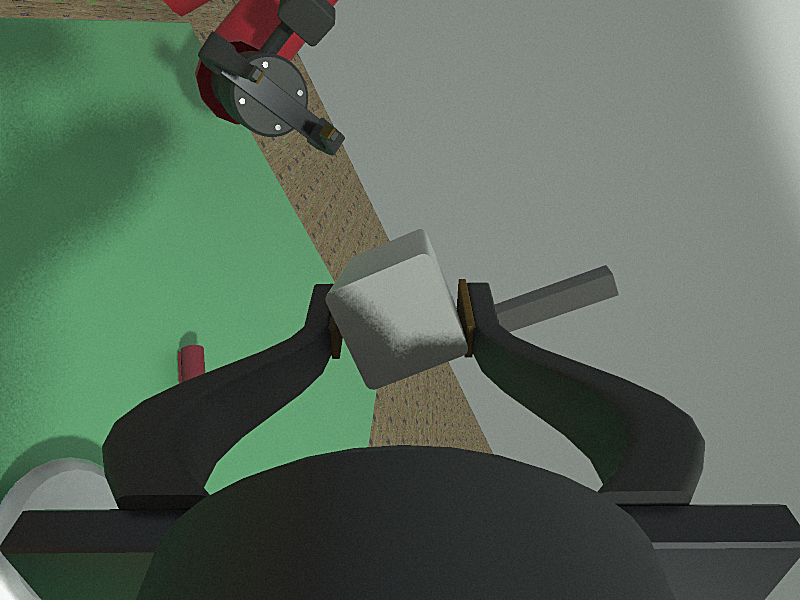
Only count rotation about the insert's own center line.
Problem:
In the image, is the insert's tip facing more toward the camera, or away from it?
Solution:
Away
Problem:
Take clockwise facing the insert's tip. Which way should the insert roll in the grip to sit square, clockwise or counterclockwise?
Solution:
Counterclockwise
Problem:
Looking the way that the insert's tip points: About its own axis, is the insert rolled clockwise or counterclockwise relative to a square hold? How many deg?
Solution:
Counterclockwise, 23 degrees
